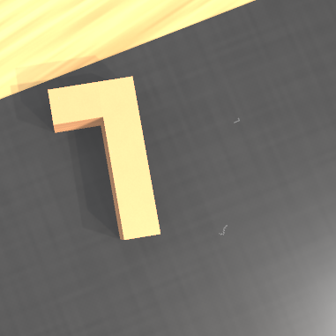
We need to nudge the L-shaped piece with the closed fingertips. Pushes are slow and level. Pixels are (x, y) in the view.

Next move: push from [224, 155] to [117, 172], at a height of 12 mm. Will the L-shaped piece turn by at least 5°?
Yes.
